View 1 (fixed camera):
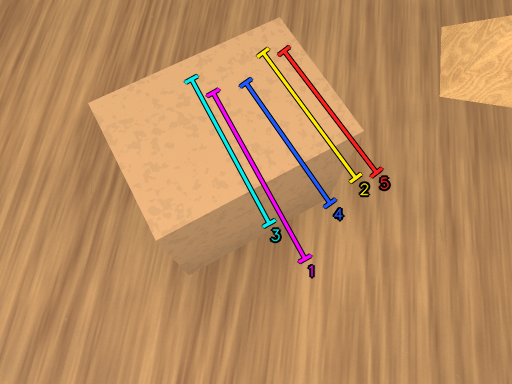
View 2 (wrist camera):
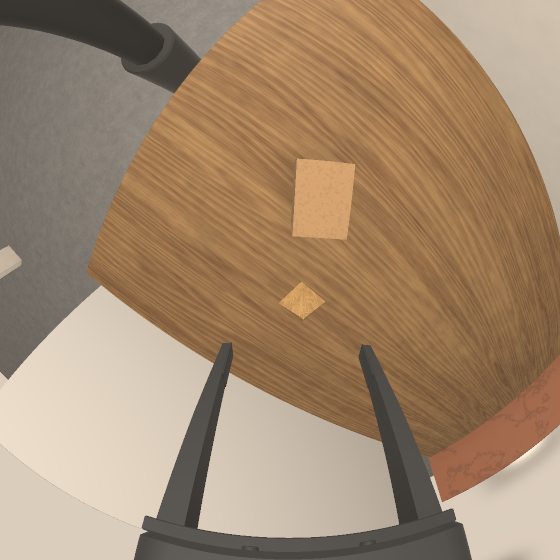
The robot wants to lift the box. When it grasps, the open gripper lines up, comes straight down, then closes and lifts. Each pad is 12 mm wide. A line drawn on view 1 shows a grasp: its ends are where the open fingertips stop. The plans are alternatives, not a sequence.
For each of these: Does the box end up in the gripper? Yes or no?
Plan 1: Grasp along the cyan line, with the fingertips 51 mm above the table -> Yes
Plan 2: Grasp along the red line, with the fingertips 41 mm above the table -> No
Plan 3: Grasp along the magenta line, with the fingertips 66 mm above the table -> No
